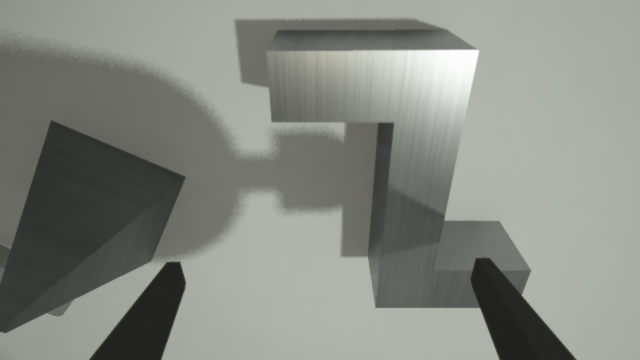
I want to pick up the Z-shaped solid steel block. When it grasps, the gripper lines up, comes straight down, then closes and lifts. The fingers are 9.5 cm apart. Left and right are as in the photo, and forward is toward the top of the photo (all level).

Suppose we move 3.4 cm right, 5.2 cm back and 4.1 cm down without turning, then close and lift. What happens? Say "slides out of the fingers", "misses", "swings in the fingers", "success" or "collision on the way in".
misses

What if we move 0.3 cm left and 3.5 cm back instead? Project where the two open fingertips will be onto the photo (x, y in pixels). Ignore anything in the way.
(191, 339) and (445, 337)

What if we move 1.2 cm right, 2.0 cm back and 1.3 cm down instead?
(232, 284) and (481, 281)

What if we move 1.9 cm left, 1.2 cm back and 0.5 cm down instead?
(141, 286) and (408, 283)

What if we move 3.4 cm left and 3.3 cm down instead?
(123, 212) and (359, 208)

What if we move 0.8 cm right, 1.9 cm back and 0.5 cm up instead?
(211, 323) and (489, 320)

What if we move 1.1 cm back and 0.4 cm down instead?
(192, 286) and (462, 283)

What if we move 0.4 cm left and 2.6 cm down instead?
(194, 224) and (441, 220)

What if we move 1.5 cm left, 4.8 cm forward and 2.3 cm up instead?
(38, 183) and (484, 176)
